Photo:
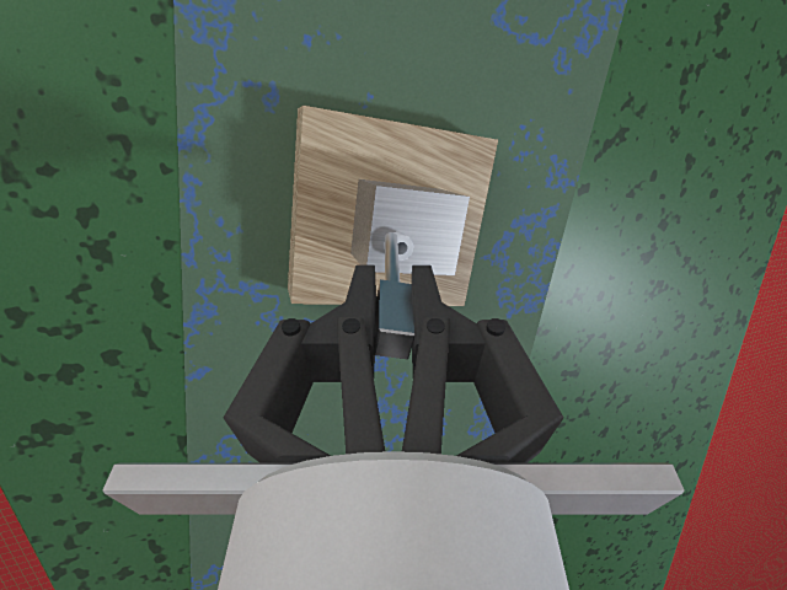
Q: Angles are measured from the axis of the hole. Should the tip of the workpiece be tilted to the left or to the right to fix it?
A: The tip should be tilted to the left.
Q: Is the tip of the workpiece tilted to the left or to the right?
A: The tip is tilted to the right.
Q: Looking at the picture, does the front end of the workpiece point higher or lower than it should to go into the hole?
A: higher
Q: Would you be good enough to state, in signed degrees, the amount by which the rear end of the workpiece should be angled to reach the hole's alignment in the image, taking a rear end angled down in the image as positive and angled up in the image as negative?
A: -15°
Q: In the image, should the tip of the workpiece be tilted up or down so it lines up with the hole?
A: down
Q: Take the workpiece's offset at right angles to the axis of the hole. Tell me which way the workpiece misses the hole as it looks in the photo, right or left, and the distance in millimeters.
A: Left, 5.5 millimeters
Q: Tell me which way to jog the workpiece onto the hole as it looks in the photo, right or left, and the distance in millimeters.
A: Right, 5.5 millimeters
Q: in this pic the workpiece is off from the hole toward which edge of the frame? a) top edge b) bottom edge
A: a
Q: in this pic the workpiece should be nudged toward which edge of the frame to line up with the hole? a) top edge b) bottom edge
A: b
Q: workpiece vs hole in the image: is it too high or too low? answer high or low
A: high
